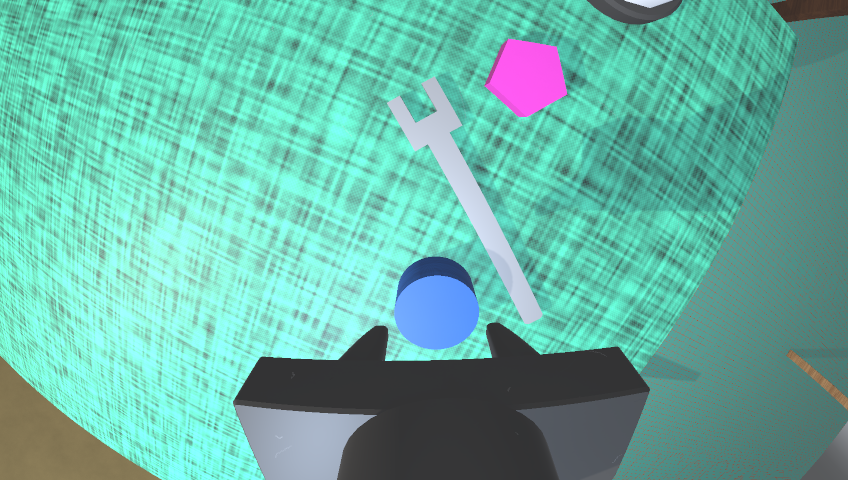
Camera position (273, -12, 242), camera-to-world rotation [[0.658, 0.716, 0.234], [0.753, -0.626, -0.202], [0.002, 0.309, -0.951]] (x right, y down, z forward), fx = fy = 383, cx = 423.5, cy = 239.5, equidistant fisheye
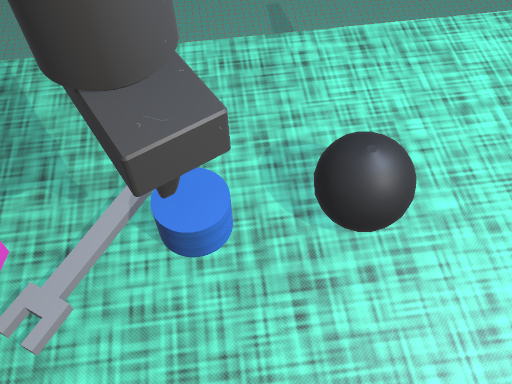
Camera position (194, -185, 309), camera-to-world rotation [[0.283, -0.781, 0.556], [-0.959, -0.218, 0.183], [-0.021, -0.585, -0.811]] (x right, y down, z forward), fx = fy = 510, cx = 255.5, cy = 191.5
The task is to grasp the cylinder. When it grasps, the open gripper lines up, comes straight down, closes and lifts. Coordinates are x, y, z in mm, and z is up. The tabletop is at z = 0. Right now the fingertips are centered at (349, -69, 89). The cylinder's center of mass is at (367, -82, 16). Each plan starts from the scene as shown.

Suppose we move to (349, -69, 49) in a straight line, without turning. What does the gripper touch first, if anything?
Nothing

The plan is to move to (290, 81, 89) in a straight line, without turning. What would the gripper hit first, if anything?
Nothing

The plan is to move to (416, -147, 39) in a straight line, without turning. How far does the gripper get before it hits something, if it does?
About 103 mm

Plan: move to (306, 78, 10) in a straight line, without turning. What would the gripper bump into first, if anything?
The pentagonal block
